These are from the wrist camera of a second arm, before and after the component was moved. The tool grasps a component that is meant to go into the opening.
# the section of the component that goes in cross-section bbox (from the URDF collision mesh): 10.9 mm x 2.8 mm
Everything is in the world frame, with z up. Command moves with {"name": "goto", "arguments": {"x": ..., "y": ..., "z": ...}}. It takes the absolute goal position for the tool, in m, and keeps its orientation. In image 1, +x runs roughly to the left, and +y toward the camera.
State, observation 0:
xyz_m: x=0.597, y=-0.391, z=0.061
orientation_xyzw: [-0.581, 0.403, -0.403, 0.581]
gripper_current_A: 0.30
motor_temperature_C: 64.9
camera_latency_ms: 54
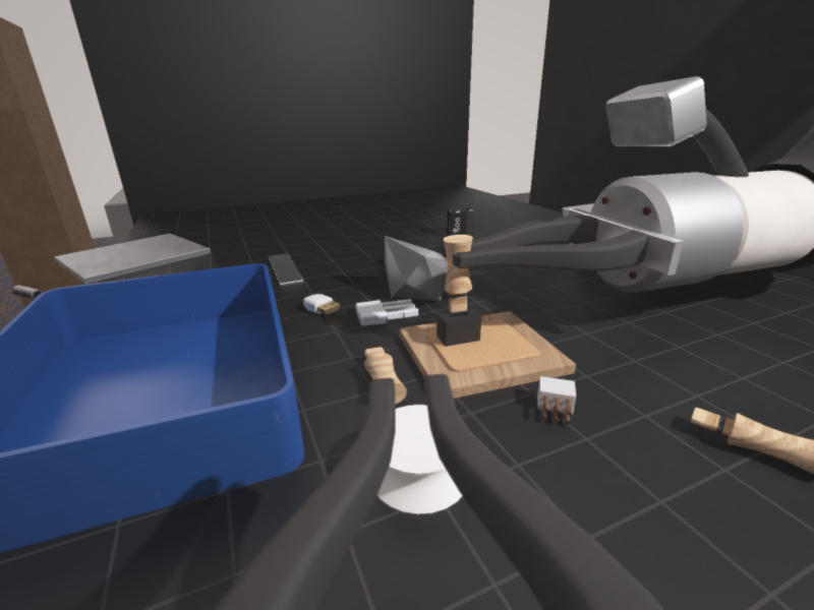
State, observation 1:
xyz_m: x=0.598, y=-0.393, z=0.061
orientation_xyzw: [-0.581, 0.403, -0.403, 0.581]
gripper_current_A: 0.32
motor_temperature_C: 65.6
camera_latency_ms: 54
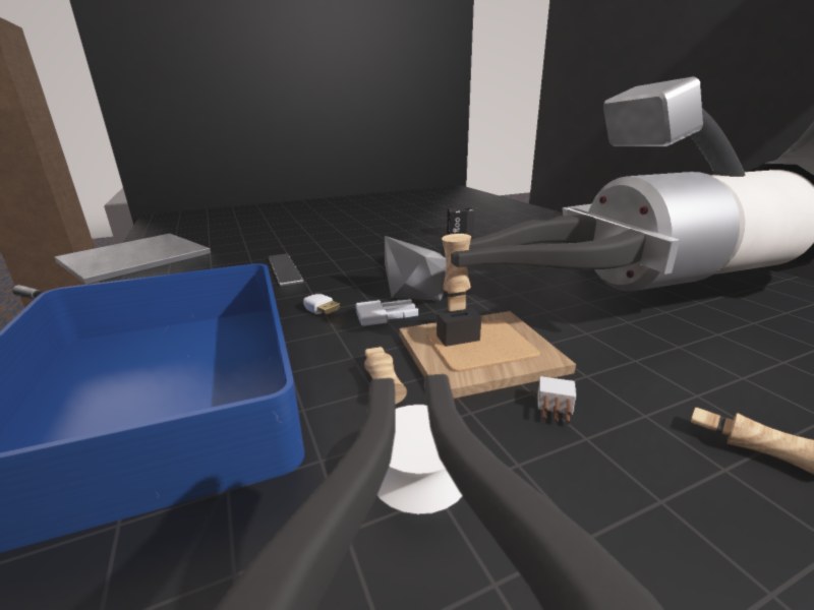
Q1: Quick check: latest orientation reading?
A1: [-0.581, 0.403, -0.403, 0.581]
